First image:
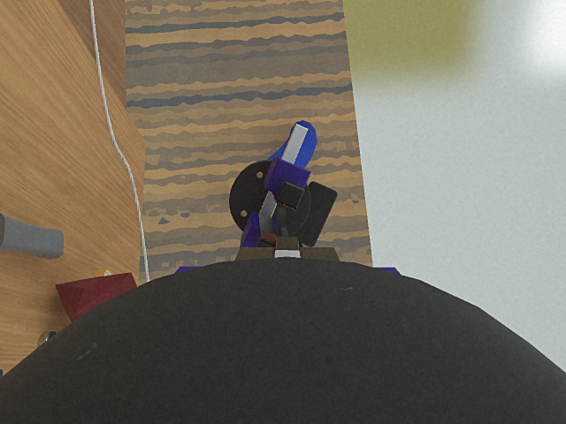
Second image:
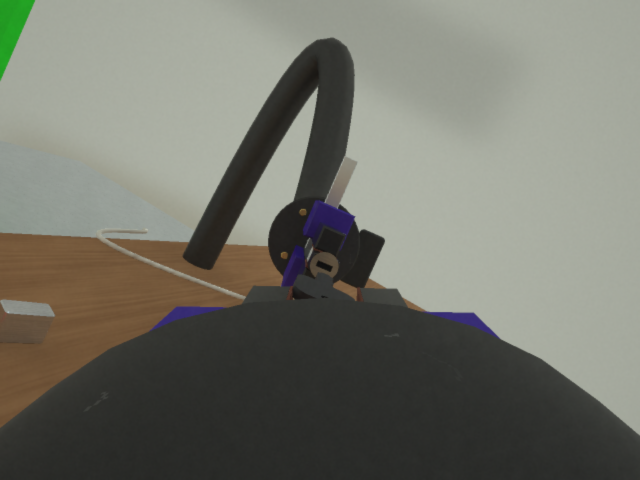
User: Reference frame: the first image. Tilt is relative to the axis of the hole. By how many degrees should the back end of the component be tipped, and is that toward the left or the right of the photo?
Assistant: 5°, toward the right.
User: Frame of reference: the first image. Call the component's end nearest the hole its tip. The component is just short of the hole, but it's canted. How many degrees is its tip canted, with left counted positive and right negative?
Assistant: -5°
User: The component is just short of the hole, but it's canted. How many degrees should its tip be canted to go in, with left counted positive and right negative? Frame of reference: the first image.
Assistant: +5°
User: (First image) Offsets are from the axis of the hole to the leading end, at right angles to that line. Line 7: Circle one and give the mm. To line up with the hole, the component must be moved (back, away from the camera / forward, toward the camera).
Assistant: Forward, toward the camera, 1.0 mm
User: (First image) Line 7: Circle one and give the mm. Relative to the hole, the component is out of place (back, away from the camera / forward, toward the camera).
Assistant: Back, away from the camera, 1.0 mm
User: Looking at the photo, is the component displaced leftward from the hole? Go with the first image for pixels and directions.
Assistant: Yes
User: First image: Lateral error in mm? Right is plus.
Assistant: -0.8 mm
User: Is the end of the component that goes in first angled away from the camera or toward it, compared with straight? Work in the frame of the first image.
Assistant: toward
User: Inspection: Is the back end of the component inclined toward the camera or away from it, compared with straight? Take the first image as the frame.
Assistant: The back end is inclined 2° away from the camera.
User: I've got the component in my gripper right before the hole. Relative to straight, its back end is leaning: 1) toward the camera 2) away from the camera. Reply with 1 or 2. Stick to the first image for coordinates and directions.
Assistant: 2
